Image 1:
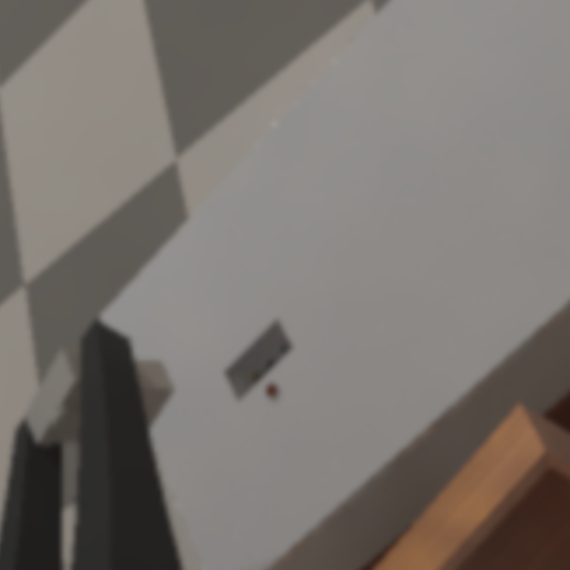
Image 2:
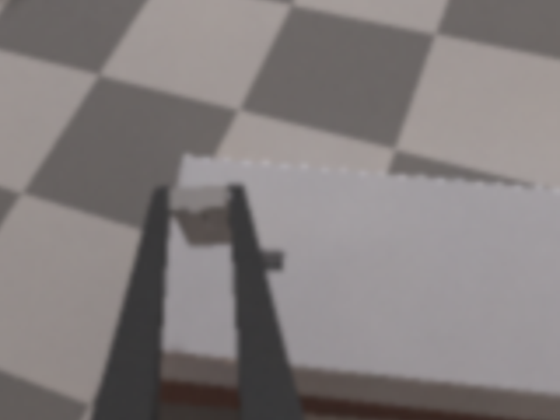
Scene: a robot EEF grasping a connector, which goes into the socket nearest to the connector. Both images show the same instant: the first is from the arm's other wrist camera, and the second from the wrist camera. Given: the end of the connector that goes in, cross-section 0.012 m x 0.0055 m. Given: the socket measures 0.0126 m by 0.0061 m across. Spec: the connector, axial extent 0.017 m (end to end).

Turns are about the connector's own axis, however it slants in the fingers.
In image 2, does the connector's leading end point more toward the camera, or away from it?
away

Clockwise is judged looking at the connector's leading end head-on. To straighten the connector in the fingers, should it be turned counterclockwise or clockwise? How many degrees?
clockwise, 7°

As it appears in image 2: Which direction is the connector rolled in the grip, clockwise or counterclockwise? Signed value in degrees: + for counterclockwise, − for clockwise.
-7

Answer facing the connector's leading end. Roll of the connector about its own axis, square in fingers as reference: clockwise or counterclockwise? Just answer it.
counterclockwise
